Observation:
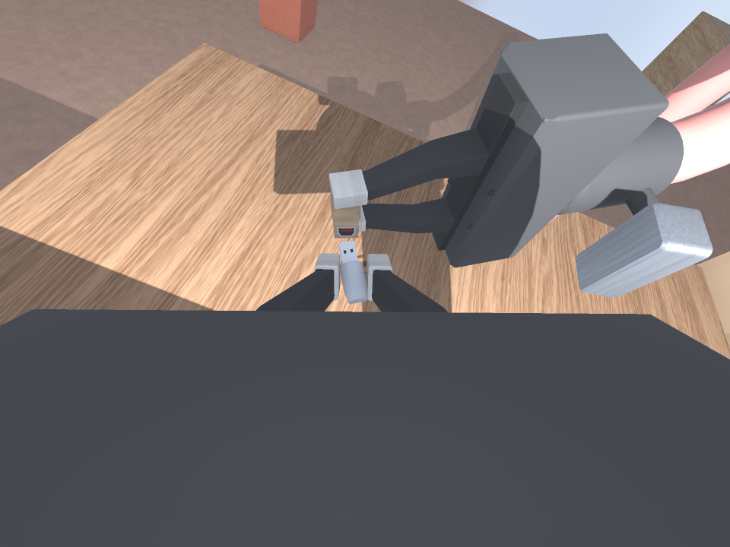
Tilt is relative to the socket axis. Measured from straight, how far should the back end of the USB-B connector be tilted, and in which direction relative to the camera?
8°, toward the camera

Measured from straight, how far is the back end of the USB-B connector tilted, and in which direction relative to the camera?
8°, away from the camera

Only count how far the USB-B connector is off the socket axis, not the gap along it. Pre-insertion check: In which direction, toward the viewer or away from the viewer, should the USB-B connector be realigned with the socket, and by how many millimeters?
Away from the viewer, 7.3 mm

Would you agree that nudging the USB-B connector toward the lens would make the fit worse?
Yes

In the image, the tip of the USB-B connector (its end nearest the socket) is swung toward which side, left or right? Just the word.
left

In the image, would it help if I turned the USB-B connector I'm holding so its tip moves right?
Yes

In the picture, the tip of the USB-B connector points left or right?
left
